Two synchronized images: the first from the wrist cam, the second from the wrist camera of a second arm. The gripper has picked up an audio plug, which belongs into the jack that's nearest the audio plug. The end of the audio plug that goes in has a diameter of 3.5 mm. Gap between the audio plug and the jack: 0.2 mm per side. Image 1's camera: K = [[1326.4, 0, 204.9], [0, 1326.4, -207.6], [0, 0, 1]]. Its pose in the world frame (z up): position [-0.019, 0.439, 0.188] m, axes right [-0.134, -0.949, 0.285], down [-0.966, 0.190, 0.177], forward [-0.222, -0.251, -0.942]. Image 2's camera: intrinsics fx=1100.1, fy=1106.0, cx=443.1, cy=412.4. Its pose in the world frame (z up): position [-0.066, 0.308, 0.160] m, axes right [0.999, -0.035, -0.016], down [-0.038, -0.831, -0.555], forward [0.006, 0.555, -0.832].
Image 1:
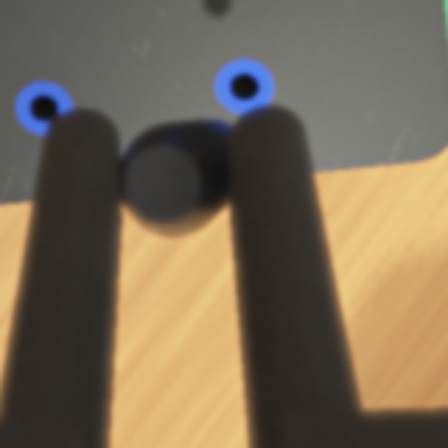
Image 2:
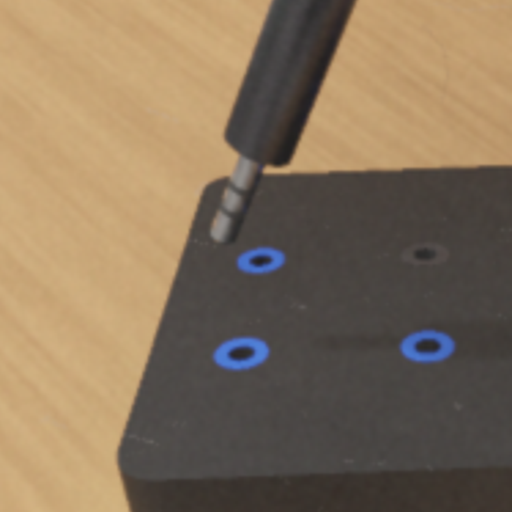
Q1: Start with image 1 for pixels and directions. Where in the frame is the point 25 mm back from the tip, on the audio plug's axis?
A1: (199, 167)
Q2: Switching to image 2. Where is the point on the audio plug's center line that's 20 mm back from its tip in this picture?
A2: (274, 103)
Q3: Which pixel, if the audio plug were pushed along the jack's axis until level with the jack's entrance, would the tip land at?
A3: (239, 343)
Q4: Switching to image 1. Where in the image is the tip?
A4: (221, 157)
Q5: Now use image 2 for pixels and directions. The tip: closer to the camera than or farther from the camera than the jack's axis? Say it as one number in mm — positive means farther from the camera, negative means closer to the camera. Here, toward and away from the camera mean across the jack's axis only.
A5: 3
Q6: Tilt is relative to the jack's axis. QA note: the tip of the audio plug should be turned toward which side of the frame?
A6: Right
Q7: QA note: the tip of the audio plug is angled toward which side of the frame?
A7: Left
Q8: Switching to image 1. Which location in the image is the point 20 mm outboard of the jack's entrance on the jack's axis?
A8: (242, 166)
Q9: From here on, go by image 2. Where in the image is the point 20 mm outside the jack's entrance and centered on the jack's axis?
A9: (219, 222)
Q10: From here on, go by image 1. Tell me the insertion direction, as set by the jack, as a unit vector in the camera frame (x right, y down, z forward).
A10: [0.04, -0.23, 0.97]
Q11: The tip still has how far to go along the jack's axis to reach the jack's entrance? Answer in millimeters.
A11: 16 mm
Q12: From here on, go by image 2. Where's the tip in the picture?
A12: (222, 238)
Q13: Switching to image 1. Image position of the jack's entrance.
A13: (244, 86)
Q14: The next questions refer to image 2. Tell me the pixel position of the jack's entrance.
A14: (241, 353)
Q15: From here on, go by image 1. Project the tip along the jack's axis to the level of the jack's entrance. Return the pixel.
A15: (224, 93)
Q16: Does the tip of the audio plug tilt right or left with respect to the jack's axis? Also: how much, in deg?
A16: 4 degrees right
